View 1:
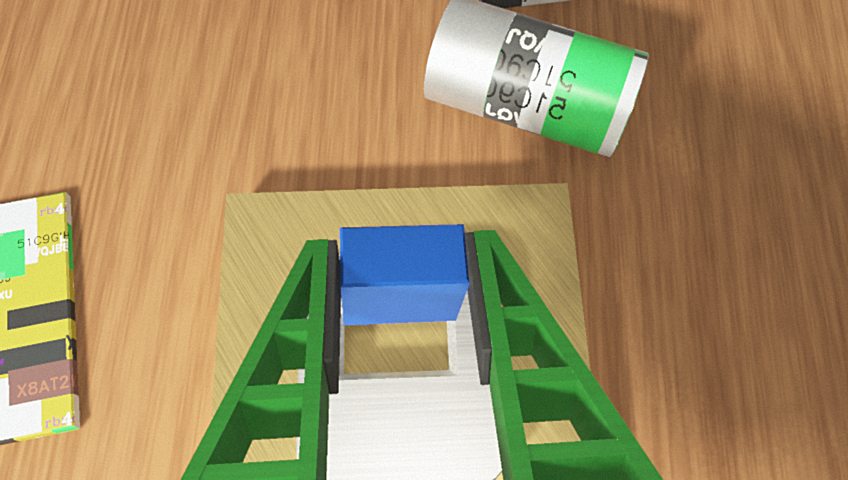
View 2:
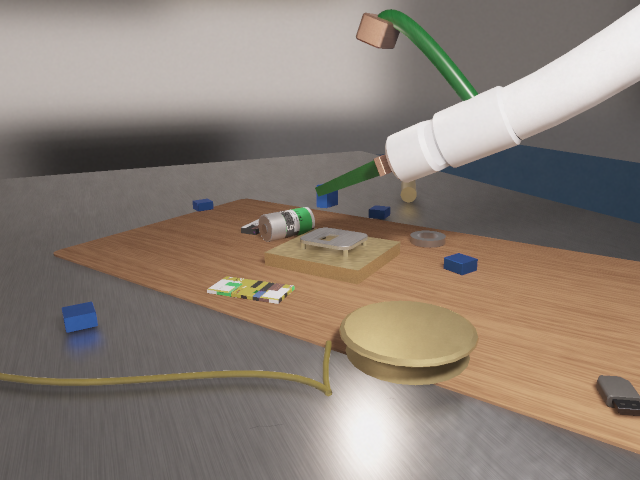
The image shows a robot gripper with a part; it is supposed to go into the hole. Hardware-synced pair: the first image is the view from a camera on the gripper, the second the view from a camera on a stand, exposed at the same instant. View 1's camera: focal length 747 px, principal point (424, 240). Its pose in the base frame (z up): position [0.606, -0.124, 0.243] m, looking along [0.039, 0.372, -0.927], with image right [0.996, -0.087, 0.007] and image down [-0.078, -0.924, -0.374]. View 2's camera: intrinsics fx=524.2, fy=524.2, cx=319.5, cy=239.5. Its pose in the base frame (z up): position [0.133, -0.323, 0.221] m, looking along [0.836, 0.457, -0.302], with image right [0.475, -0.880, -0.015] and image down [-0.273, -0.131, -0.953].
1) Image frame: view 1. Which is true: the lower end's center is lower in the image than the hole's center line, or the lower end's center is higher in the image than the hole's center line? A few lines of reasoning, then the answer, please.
Lower end at (398, 296), hole at (395, 341)
Gap along the axis ≈ 31.9 mm
Pushed straight in, it lands at (401, 334)
Its miss has a component of 6.5 px toward the top of the picture
Scale that way ≈ 3.83 px/mm
Offset = 6.5 / 3.83 = 1.7 mm
=> higher

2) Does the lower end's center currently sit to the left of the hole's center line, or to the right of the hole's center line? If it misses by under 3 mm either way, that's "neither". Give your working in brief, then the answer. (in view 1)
Lower end at (398, 296), hole at (395, 341)
Gap along the axis ≈ 31.9 mm
Pushed straight in, it lands at (401, 334)
Its miss has a component of 5.7 px to the right
Scale that way ≈ 3.92 px/mm
Offset = 5.7 / 3.92 = 1.5 mm
=> neither

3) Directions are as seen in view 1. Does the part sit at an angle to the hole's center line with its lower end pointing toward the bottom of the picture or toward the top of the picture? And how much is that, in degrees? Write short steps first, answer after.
Lower end at (398, 296)
20 mm back along its center line: (403, 260)
If it were straight, that would be at (396, 265)
The difference has a component of 4.4 px toward the top of the picture
At about 4.9 px/mm, that's 4.4 / 4.9 = 0.9 mm
Its rear end leans asin(0.9 / 20) = 3° that way, so its lower end points toward the bottom of the picture
=> 3° down

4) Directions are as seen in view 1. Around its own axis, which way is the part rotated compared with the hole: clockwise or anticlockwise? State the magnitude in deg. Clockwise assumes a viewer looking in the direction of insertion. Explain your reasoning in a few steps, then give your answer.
Across its lower end, its midline runs from (345, 298) to (450, 294)
Matched to the hole, that would run from (345, 297) to (451, 296)
So it's rolled about 1° anticlockwise
=> 1° anticlockwise

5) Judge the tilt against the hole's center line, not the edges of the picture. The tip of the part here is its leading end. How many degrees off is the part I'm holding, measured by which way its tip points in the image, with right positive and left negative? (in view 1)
-4°

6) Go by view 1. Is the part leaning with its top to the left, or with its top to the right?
Top to the right
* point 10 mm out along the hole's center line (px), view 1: (394, 330)
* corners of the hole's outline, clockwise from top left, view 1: (343, 314), (446, 310), (449, 368), (343, 372)
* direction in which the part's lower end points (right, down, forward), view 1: [-0.07, 0.41, 0.91]
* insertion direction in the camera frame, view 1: [-0.01, 0.37, 0.93]
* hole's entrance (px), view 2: (328, 236)
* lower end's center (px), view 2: (327, 206)
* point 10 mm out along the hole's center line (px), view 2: (328, 226)
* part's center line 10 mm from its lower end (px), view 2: (327, 196)
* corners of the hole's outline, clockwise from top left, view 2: (315, 238), (328, 231), (340, 233), (328, 240)
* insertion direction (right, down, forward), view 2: [0.02, 0.95, 0.30]
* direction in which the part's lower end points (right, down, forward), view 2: [0.02, 0.97, 0.22]
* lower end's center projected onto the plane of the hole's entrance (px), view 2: (327, 235)

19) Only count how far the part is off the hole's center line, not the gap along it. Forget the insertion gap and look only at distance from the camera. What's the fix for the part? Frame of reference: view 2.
Move it toward the camera.

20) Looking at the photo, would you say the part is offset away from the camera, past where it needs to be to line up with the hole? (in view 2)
Yes
